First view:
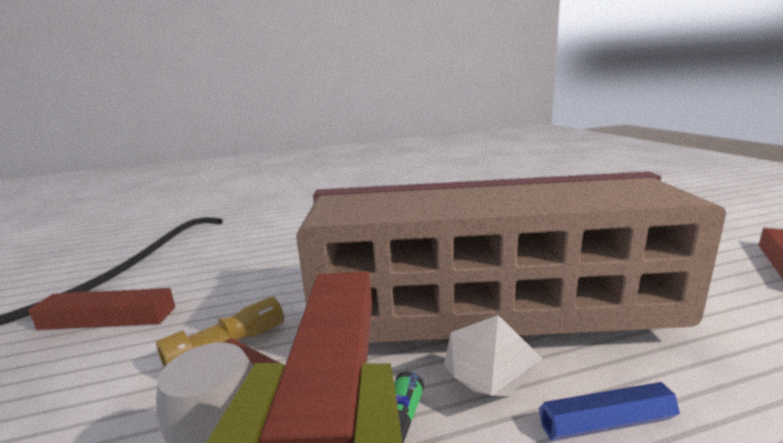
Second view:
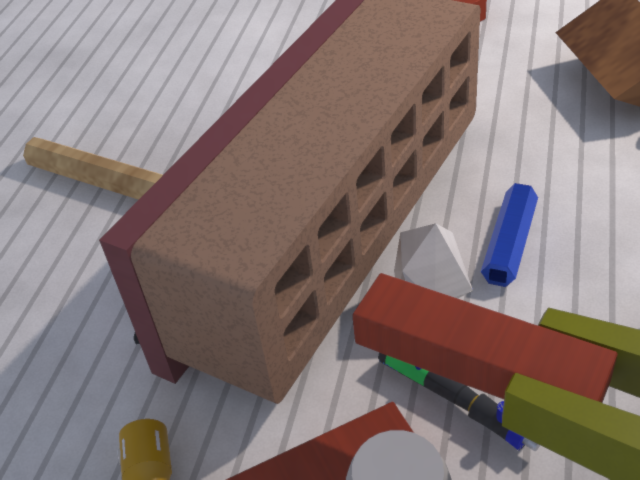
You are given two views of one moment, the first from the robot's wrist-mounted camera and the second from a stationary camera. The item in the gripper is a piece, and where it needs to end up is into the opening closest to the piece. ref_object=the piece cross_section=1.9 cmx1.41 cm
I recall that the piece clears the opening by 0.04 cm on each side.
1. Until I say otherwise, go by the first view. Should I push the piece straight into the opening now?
Yes. It's lined up and straight, so push it straight in.

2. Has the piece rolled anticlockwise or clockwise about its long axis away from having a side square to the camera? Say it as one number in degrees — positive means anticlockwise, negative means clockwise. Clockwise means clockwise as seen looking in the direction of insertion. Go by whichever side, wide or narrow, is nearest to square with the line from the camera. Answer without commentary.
16

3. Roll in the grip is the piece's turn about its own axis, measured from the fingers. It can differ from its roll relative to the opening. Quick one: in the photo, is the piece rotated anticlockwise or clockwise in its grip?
It's rotated anticlockwise in its grip.

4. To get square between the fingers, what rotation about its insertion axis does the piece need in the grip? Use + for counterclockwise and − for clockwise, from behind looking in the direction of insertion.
-3°
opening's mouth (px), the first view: [350, 259]
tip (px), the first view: [344, 289]
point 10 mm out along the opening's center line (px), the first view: [348, 269]
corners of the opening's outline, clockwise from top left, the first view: [325, 244], [372, 241], [375, 273], [329, 276]
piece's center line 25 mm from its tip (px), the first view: [336, 329]
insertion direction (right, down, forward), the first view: [0.00, -0.34, 0.94]
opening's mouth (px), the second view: [294, 281]
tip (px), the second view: [367, 307]
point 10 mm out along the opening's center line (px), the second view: [322, 291]
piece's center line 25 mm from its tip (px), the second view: [444, 335]
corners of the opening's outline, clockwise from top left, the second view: [307, 244], [312, 276], [281, 318], [275, 287]
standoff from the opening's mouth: 0.026 m
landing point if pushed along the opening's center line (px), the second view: [295, 281]
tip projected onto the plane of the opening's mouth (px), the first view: [351, 259]
